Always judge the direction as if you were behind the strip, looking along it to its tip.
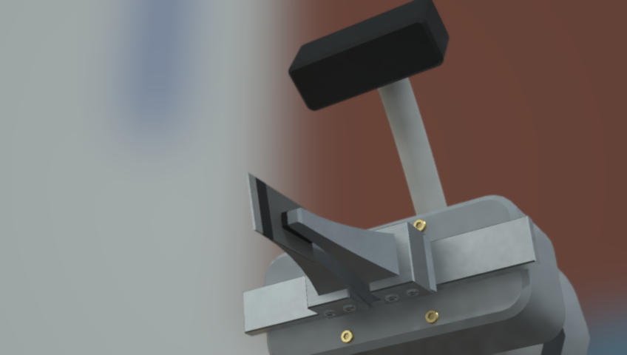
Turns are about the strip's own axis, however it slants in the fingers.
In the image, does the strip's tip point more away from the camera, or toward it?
Toward
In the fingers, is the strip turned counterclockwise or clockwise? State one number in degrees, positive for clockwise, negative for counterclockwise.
5
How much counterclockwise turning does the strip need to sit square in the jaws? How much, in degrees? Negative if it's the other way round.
5
